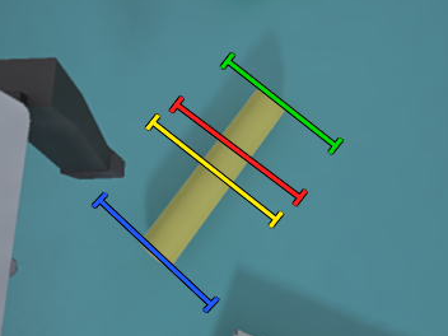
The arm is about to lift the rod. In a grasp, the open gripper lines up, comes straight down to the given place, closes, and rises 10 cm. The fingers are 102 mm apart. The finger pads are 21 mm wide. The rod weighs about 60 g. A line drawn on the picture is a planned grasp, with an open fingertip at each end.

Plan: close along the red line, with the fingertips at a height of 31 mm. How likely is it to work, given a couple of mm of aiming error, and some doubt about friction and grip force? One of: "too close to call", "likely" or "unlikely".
unlikely
